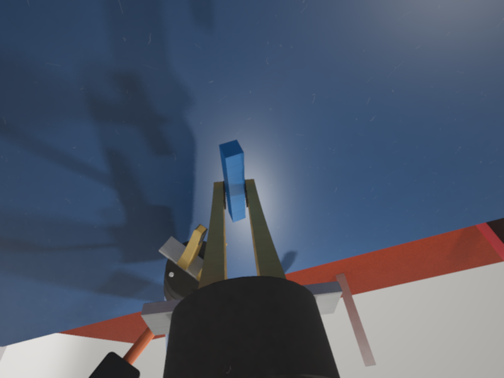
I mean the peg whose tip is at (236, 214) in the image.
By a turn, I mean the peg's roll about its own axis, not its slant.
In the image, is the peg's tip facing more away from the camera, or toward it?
Away

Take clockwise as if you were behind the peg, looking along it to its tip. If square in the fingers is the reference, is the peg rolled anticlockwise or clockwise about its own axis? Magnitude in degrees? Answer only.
Anticlockwise, 17°
